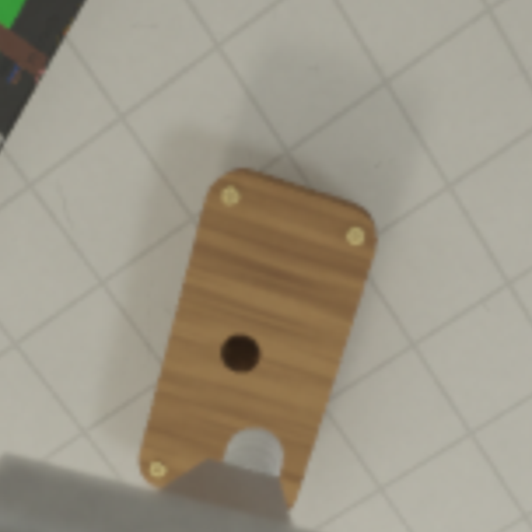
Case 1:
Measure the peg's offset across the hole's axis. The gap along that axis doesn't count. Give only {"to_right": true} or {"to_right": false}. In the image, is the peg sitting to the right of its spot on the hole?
{"to_right": true}

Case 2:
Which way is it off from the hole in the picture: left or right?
Right

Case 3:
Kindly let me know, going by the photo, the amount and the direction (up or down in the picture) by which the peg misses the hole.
Up, 2.9 mm

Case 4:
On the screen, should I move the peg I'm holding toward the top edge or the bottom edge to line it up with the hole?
bottom
